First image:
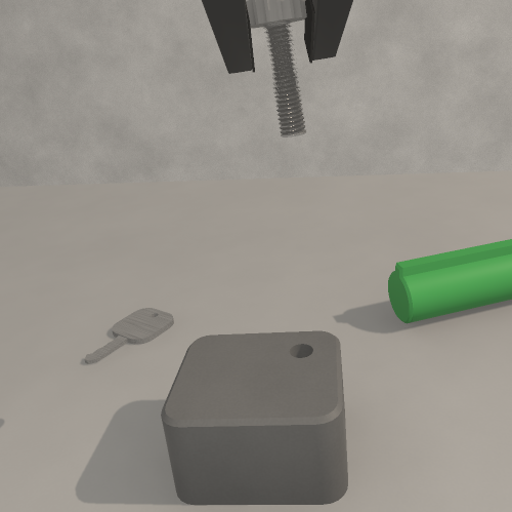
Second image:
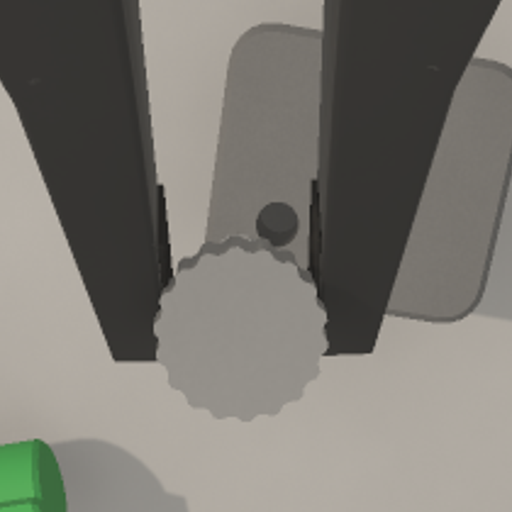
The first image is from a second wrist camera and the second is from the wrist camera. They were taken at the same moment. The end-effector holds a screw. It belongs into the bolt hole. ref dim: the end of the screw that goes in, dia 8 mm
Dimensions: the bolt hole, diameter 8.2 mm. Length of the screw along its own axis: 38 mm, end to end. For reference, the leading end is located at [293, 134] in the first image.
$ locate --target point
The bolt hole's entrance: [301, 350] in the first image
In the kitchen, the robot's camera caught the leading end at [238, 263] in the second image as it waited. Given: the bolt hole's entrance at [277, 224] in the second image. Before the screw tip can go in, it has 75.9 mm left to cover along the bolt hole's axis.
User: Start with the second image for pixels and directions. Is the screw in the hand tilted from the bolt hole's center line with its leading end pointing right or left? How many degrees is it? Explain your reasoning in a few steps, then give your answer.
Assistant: Leading end at [238, 263]
30 mm back along its center line: [240, 319]
If it were straight, that would be at [225, 303]
The difference has a component of 14.4 px right
At about 8.71 px/mm, that's 14.4 / 8.71 = 1.7 mm
Its back end leans asin(1.7 / 30) = 3° that way, so its leading end points left
So: left, 3 degrees

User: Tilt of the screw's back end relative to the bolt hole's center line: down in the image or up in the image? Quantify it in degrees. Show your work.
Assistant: Leading end at [238, 263]
30 mm back along its center line: [240, 319]
If it were straight, that would be at [225, 303]
The difference has a component of 16.1 px down in the image
At about 8.92 px/mm, that's 16.1 / 8.92 = 1.8 mm
Its back end leans asin(1.8 / 30) = 3° that way, so its leading end points up in the image
So: down, 3 degrees

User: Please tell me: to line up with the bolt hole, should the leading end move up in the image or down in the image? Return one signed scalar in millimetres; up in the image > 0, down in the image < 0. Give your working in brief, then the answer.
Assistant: Leading end at [238, 263], bolt hole at [277, 224]
Gap along the axis ≈ 75.9 mm
Pushed straight in, it lands at [258, 202]
Its miss has a component of 22.2 px up in the image
Scale that way ≈ 5.56 px/mm
Offset = 22.2 / 5.56 = 4.0 mm
So: -4.0
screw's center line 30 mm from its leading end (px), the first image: [277, 28]
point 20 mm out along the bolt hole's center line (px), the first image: [296, 299]
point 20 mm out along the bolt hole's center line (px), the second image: [274, 238]
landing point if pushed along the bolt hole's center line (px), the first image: [313, 356]

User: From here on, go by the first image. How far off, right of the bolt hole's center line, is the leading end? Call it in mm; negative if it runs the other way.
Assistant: 3.8

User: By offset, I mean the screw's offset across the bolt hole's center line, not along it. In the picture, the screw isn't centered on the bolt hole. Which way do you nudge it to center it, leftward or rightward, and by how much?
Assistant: Leftward, 3.8 mm
